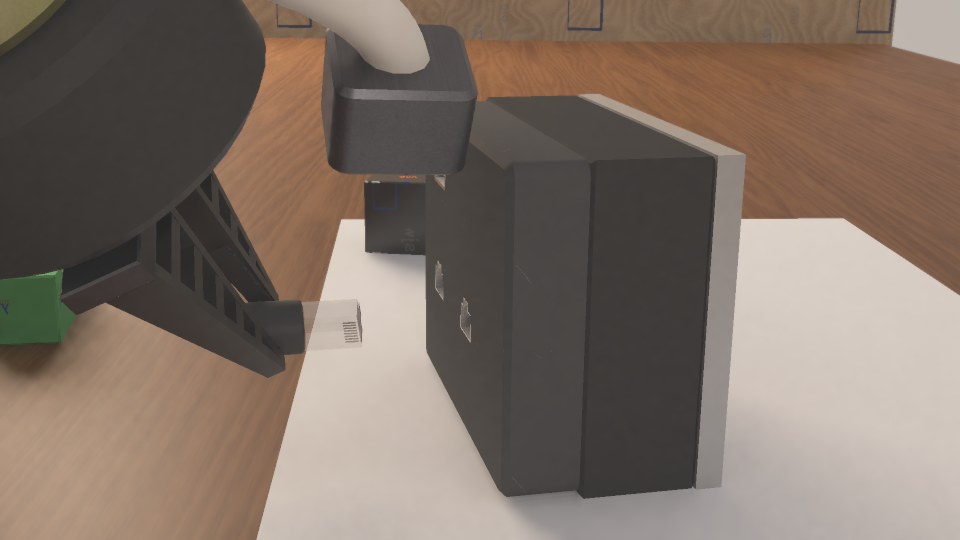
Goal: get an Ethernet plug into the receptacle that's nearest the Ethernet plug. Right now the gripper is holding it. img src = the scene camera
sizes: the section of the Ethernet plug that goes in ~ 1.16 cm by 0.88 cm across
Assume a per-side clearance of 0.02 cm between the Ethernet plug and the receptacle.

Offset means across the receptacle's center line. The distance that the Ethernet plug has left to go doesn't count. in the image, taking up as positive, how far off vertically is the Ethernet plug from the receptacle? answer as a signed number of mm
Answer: +1 mm
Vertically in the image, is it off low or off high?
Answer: High
